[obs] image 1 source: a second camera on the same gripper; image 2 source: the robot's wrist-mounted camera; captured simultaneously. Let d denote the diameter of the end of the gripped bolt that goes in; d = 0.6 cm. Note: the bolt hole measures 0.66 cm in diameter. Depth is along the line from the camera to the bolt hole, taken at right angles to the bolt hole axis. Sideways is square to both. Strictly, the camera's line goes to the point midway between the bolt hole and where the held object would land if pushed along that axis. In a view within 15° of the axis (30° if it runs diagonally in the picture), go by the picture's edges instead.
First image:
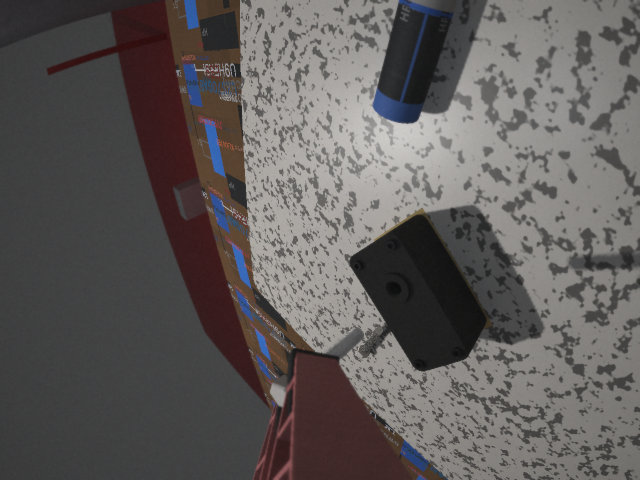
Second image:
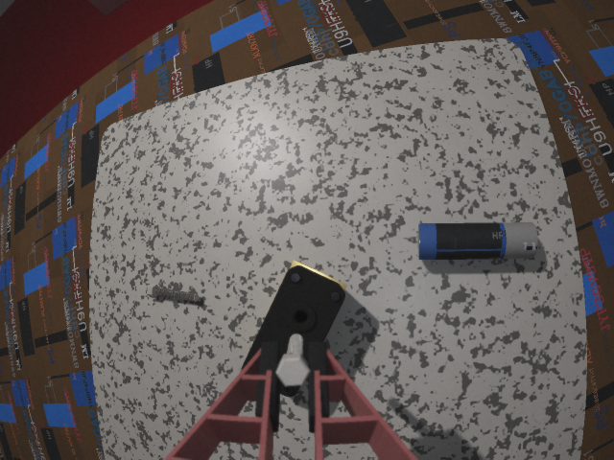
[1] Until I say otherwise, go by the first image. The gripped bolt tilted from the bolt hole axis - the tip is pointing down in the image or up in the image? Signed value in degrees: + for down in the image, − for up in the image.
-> 1
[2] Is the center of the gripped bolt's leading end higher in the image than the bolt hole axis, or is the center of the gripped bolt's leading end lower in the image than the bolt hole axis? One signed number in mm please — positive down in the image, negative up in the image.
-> 3.6
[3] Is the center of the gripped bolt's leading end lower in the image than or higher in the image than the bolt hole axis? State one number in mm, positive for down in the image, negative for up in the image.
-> 3.6
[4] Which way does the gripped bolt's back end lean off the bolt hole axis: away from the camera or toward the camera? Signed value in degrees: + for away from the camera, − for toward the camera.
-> -2
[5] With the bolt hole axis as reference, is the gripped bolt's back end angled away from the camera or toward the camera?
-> toward
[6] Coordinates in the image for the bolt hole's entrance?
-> (394, 289)
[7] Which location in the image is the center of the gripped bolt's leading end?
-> (358, 333)
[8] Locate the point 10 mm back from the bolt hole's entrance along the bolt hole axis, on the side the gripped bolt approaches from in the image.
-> (383, 299)
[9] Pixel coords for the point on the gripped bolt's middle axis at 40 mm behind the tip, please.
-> (288, 391)
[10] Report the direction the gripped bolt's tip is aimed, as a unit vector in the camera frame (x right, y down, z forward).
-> [0.61, -0.29, 0.74]
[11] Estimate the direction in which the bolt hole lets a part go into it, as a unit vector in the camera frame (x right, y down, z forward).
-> [0.62, -0.32, 0.72]
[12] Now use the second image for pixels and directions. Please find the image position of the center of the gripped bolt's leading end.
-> (296, 340)
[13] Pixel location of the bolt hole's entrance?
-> (301, 317)
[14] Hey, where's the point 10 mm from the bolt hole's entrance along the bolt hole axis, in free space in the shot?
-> (300, 321)
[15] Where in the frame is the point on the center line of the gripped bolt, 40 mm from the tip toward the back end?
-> (293, 369)
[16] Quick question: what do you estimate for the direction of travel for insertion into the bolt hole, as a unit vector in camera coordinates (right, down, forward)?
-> [0.03, 0.07, 1.00]
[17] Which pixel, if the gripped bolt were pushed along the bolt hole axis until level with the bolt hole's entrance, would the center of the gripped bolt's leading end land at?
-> (300, 324)
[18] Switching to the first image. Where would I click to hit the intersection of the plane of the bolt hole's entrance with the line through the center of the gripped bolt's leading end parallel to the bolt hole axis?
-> (400, 294)
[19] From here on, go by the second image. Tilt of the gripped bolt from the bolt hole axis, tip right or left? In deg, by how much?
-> left, 2 degrees
